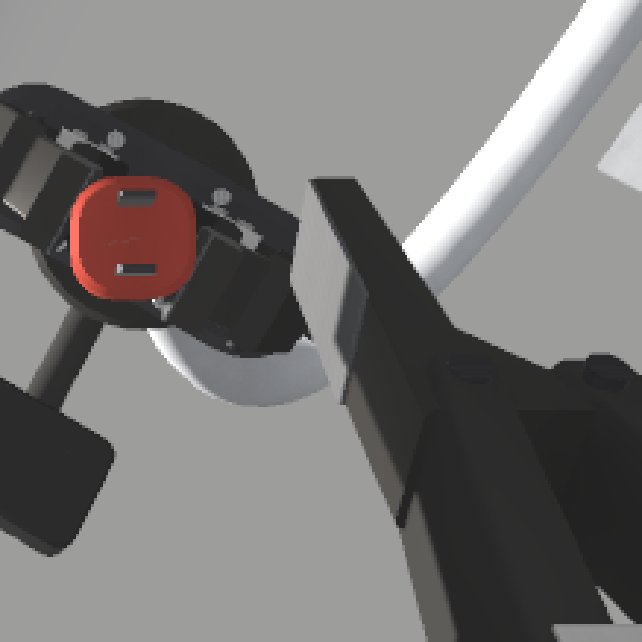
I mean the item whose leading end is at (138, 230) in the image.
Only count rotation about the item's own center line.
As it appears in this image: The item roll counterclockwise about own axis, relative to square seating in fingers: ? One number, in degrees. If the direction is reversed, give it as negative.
29

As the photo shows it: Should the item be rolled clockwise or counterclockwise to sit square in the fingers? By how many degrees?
Clockwise, 29 deg

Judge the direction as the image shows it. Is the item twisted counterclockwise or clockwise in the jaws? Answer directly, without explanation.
Counterclockwise

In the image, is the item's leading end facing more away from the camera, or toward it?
Toward

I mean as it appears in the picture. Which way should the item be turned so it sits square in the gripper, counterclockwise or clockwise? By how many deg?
Clockwise, 29 deg
